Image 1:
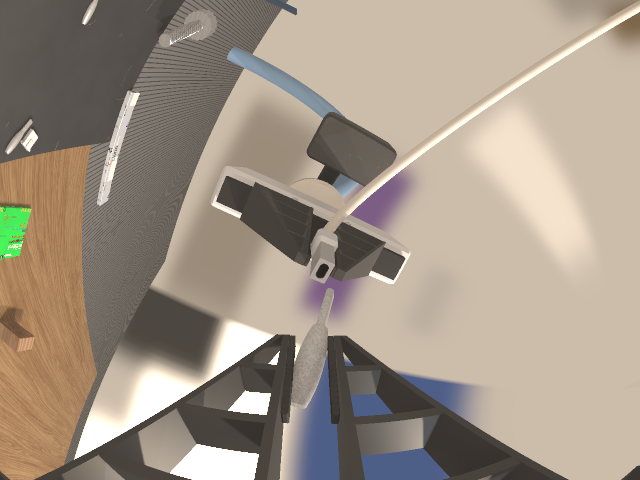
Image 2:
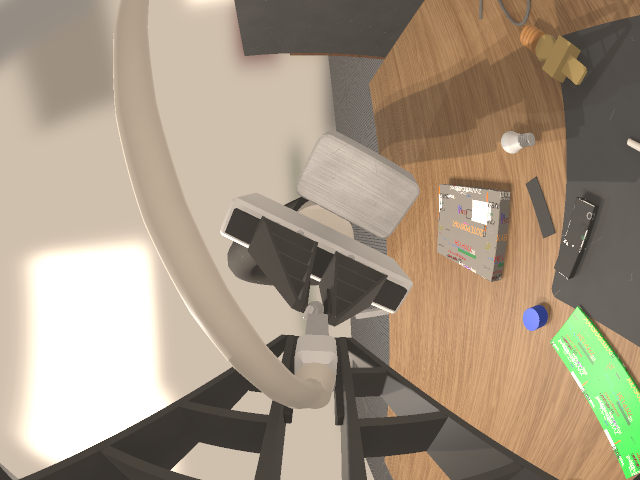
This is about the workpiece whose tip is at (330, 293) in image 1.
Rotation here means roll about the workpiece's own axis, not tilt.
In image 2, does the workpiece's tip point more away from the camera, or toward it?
Toward
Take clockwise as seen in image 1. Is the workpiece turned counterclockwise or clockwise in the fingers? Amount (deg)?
Counterclockwise, 3°
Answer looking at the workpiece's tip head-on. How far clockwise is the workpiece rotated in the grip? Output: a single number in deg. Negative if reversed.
3
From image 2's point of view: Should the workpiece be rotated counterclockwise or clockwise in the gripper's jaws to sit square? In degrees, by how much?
Counterclockwise, 3°
